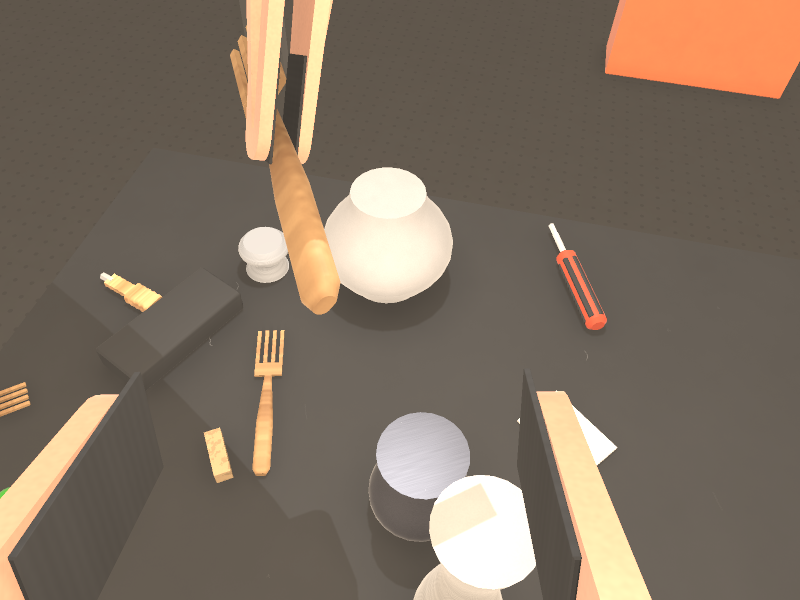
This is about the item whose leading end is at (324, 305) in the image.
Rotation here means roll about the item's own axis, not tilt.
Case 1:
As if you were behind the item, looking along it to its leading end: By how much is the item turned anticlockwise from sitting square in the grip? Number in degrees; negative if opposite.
18
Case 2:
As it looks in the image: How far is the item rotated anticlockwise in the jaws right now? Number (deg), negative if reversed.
-18
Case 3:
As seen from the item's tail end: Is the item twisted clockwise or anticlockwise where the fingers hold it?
anticlockwise
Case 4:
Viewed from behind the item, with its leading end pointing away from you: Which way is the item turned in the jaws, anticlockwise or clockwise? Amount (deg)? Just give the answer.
anticlockwise, 18 degrees
